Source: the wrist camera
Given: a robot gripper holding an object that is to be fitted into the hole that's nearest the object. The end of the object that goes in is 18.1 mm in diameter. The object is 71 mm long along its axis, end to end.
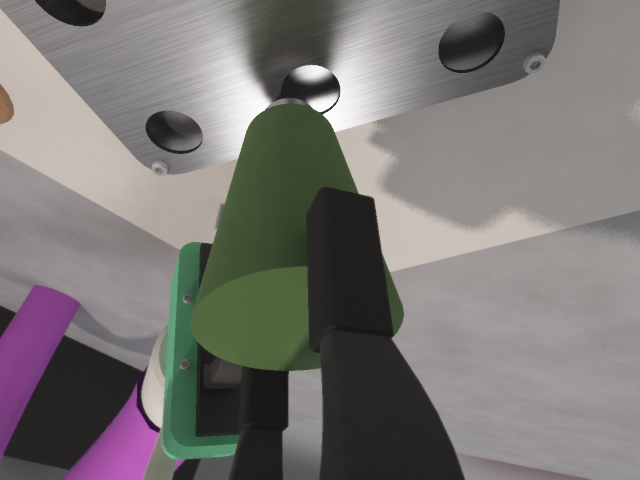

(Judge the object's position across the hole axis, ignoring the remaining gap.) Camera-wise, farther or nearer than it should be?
Farther
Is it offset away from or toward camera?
Away
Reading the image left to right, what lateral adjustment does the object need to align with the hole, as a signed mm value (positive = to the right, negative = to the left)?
+7 mm
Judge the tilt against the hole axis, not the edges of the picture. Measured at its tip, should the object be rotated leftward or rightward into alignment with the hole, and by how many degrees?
Rightward, 2°
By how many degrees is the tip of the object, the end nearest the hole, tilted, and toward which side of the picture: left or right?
2° to the left
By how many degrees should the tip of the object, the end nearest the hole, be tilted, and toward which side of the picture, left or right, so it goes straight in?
2° to the right
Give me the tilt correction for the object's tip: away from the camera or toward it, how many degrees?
Toward the camera, 3°
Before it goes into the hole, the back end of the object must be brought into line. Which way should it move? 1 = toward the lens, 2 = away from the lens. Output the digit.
2
